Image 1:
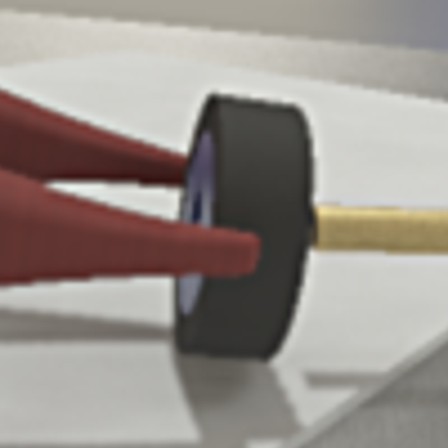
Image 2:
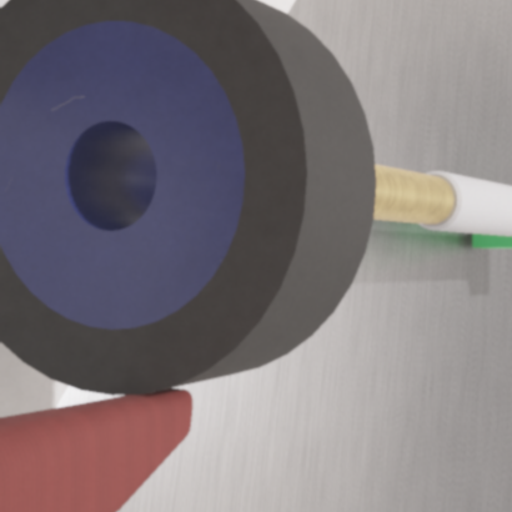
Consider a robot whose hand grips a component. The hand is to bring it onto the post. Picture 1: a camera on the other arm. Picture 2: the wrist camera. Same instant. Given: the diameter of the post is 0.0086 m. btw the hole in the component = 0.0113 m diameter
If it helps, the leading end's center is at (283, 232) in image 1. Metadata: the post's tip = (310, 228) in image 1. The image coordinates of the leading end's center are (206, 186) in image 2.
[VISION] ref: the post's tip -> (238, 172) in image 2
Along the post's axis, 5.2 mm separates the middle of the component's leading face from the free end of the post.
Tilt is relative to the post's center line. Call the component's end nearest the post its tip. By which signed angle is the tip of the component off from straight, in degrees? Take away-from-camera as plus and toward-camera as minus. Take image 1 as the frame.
+2°

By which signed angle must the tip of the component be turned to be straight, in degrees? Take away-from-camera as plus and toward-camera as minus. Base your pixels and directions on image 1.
-2°
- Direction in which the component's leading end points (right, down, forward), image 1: [0.94, 0.11, 0.32]

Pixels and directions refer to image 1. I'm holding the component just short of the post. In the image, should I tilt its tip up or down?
Up

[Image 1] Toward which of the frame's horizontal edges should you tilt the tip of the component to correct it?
Toward the top edge
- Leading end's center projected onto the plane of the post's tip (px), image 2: (235, 189)
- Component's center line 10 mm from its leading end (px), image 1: (226, 226)
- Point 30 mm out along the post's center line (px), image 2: (22, 142)

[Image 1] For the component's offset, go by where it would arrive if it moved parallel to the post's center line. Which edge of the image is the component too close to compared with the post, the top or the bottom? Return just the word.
bottom

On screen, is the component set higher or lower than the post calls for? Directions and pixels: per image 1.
lower
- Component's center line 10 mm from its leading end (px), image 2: (147, 180)
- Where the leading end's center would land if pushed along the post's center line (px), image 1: (312, 233)

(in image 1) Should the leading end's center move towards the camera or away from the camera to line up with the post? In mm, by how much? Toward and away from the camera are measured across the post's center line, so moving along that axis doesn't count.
Away, 2 mm

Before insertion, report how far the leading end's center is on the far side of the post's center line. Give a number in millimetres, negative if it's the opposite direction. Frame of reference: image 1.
-2

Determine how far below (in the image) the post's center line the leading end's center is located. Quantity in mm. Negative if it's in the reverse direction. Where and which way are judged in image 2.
2

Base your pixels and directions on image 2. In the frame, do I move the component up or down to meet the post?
up
